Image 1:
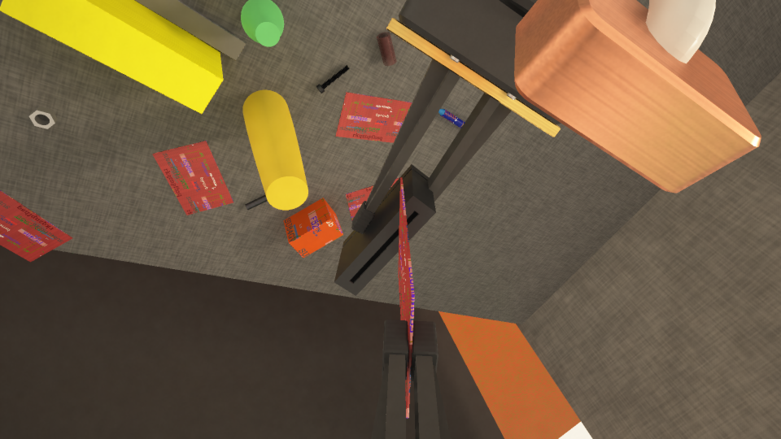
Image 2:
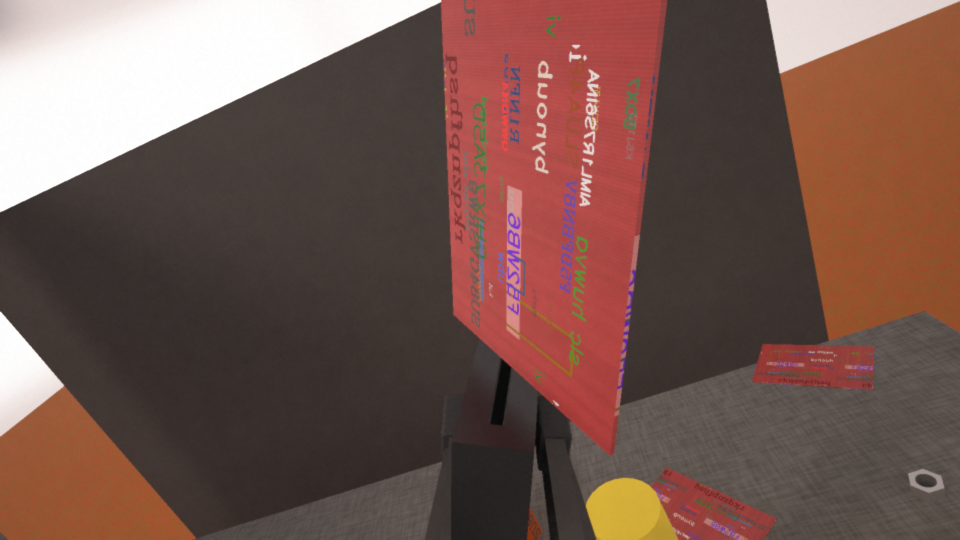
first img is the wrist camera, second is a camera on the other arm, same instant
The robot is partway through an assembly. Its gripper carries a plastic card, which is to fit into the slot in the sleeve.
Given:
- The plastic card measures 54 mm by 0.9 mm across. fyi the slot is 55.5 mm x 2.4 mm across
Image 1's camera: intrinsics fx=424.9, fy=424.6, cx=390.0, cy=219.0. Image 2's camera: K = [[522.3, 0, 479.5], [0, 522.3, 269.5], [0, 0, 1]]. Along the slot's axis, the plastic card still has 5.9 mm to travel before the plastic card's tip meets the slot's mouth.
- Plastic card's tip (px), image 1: (400, 228)
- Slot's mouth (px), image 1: (382, 249)
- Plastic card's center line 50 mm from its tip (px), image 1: (404, 291)
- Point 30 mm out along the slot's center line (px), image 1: (379, 283)
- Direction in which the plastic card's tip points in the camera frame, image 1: [-0.02, -0.48, 0.88]
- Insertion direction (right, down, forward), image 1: [0.02, -0.47, 0.88]
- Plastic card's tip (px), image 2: (517, 370)
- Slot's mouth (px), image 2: (509, 347)
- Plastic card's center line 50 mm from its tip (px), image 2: (522, 111)
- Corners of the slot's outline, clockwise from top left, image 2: (513, 296), (521, 296), (502, 424), (489, 423)
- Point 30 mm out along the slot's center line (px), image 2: (515, 226)
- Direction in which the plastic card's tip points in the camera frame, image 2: [0.01, 0.91, 0.41]
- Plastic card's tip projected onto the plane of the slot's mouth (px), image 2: (515, 395)
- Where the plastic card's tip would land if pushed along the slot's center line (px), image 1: (400, 222)
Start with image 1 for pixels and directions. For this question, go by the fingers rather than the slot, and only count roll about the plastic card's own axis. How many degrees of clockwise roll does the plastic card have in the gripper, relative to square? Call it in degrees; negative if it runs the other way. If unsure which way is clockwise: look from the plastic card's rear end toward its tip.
-2
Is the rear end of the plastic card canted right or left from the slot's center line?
Right
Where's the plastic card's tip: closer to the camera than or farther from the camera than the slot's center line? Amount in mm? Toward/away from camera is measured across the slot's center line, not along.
Closer, 16.6 mm
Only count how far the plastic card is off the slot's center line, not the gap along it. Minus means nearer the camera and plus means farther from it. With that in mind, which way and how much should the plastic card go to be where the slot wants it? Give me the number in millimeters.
+16.6 mm
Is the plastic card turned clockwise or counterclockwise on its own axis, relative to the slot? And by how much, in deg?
Counterclockwise, 38°
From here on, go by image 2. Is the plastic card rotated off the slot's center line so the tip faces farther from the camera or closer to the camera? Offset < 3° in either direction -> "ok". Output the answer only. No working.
ok
